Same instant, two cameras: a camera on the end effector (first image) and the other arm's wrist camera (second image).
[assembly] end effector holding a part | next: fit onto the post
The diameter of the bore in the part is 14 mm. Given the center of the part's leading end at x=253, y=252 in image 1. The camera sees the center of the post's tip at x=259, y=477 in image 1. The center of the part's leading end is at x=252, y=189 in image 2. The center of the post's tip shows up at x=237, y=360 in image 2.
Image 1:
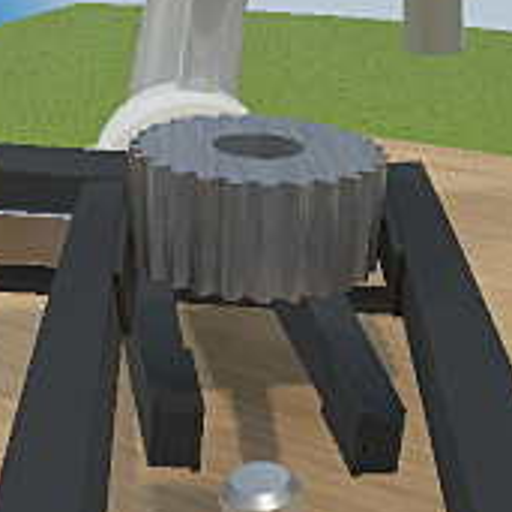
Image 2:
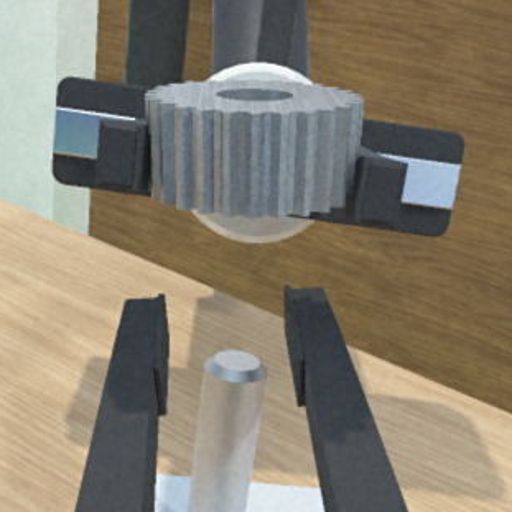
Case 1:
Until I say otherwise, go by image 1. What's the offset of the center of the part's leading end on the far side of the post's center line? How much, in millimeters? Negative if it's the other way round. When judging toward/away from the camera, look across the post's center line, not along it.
+5.0
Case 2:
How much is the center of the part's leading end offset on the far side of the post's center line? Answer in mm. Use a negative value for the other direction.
+5.0
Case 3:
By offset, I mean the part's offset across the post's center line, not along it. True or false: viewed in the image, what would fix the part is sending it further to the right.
False
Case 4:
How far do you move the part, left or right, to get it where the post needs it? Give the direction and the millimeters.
1.6 mm left
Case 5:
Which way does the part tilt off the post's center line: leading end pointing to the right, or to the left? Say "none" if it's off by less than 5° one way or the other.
left
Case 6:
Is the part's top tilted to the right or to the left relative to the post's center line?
right
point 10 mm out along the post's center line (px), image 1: x=255, y=426
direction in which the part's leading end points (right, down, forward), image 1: [-0.06, 0.91, 0.40]
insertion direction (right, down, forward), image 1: [0.05, 0.91, 0.42]
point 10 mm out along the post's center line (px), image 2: x=243, y=317
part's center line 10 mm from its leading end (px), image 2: x=253, y=135
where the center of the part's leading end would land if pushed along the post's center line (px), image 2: x=228, y=369
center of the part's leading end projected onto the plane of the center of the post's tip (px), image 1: x=267, y=461
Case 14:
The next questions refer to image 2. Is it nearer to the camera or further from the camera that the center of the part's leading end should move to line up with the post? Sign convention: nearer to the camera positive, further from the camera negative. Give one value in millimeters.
-5.0
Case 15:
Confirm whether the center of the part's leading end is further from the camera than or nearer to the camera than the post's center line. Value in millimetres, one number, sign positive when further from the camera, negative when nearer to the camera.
-5.0
